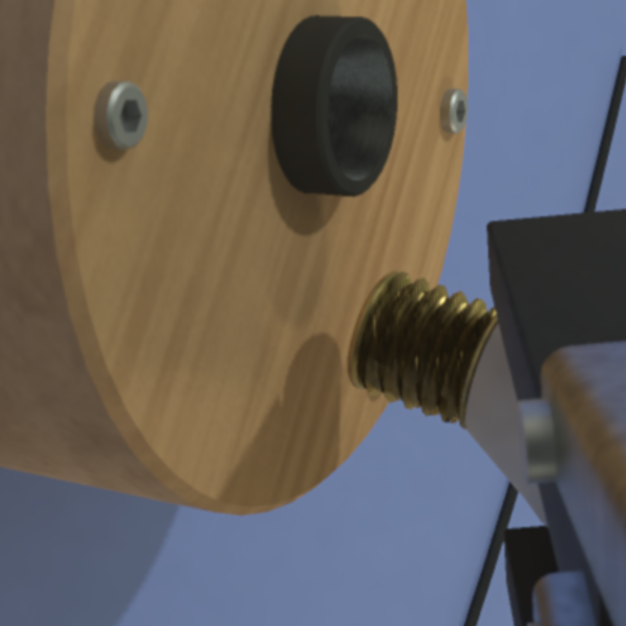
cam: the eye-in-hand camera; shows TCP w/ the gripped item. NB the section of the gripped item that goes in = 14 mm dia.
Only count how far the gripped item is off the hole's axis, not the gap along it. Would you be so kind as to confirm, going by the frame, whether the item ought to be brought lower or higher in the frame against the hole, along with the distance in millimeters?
Higher, 23 mm
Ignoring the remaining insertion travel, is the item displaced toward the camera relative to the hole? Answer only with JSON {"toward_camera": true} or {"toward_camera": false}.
{"toward_camera": false}
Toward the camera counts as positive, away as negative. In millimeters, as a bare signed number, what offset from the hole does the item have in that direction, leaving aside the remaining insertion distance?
-5
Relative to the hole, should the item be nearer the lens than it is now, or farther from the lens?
Nearer
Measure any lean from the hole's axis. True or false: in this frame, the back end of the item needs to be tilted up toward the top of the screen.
True
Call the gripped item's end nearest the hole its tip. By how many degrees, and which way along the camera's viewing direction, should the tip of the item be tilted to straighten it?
5° away from the camera
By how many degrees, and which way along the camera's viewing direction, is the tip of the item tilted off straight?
5° toward the camera
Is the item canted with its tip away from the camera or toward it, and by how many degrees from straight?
Tip toward the camera, 5°
